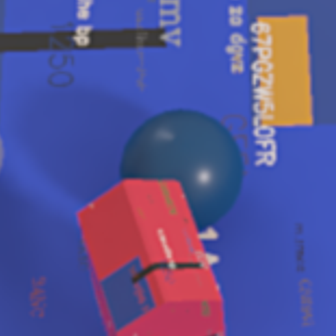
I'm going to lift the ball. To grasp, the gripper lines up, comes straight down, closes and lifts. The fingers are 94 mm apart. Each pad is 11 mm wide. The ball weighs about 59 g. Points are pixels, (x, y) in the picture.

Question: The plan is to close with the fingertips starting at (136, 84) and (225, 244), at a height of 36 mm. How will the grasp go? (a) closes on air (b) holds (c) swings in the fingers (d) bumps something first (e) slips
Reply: b
